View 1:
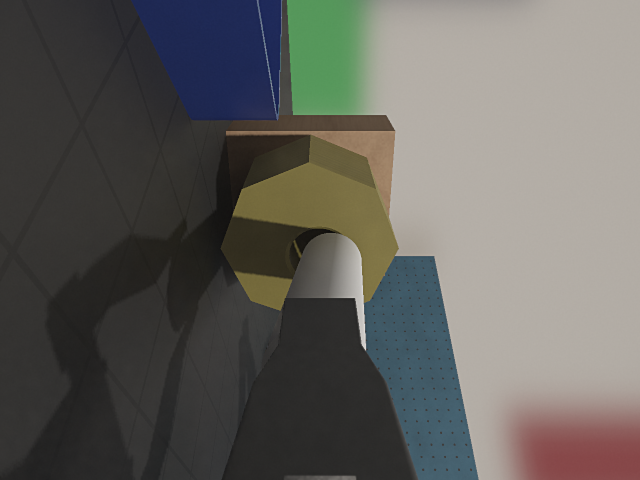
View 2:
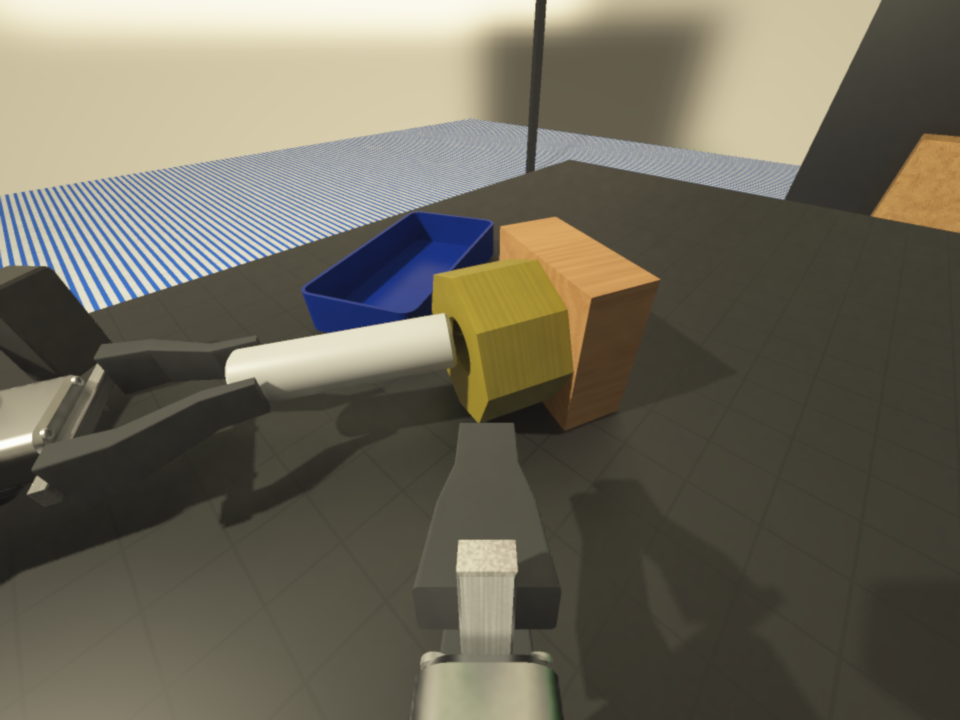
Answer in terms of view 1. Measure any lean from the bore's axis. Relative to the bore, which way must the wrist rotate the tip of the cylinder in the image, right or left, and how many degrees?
Left, 4 degrees
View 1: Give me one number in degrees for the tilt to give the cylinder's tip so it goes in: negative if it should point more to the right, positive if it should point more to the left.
+4°
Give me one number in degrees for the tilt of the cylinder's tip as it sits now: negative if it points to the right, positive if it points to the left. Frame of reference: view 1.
-4°
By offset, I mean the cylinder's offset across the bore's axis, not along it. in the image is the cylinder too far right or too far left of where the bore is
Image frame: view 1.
too far right
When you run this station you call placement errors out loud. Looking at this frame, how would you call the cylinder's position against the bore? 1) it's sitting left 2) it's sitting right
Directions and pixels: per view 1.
2
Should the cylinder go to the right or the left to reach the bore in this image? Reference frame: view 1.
The left
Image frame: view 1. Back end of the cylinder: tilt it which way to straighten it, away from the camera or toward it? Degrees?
Away from the camera, 13°
